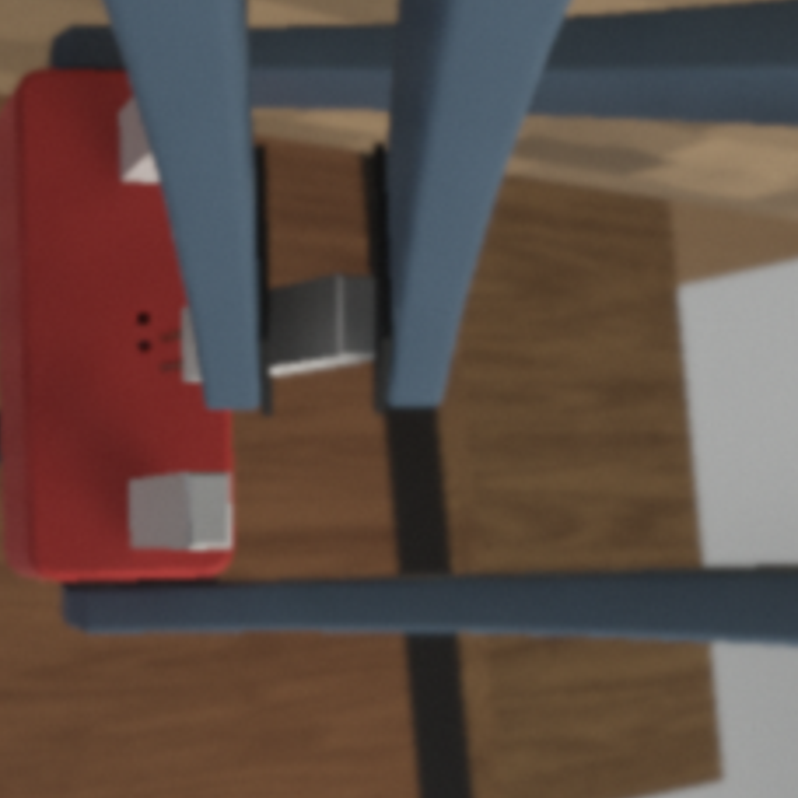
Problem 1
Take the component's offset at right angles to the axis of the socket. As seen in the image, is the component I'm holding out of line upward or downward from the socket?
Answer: downward
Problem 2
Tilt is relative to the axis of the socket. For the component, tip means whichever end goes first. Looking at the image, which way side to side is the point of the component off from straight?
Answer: Left
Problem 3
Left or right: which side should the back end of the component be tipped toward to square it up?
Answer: Left
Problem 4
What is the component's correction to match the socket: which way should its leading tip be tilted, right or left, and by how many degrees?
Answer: Right, 16 degrees
